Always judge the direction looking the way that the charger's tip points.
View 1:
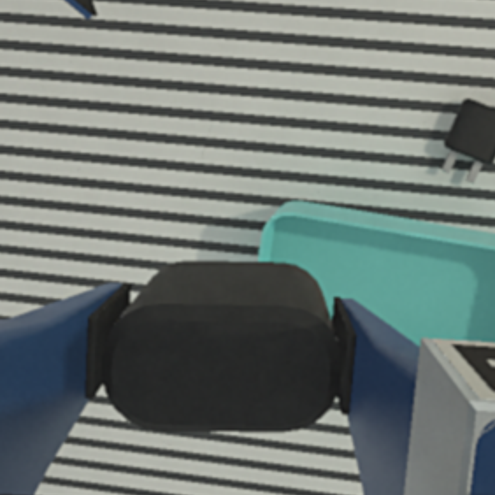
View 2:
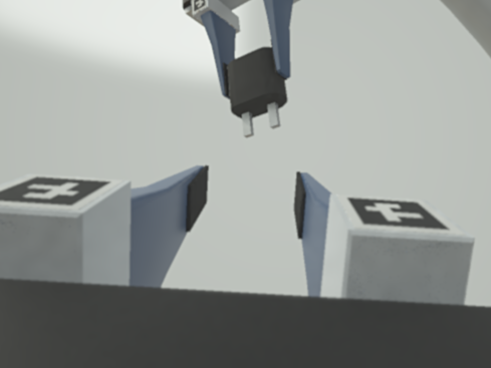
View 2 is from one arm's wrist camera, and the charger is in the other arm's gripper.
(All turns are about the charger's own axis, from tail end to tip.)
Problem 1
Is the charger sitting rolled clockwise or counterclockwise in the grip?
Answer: counterclockwise

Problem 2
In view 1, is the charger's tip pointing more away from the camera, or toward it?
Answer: away
